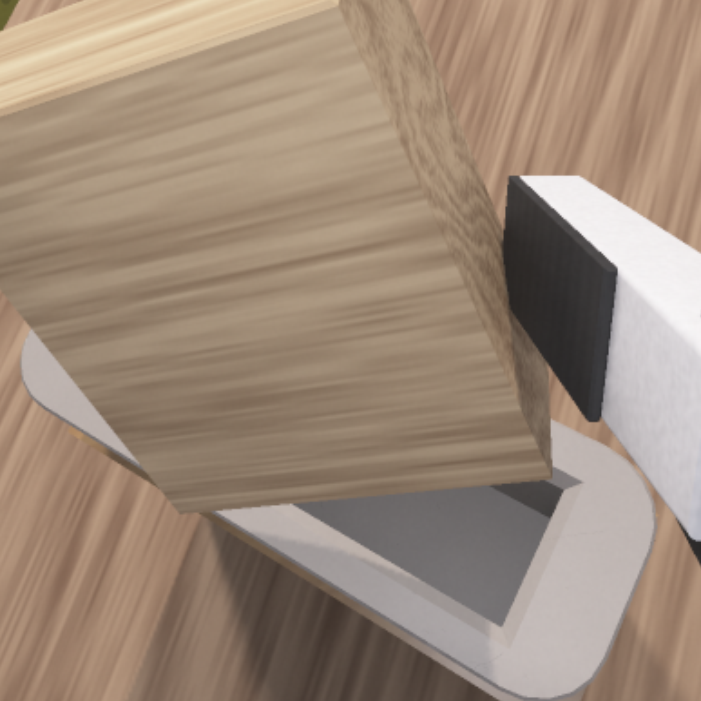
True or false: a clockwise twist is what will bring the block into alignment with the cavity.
True

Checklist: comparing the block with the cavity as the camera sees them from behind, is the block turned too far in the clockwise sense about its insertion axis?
No

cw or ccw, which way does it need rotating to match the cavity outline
cw

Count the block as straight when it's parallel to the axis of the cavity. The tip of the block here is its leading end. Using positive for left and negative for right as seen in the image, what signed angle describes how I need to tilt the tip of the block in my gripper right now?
14°

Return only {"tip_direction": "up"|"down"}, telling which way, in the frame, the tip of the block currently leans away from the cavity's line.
{"tip_direction": "down"}

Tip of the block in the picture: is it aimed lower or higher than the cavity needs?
lower
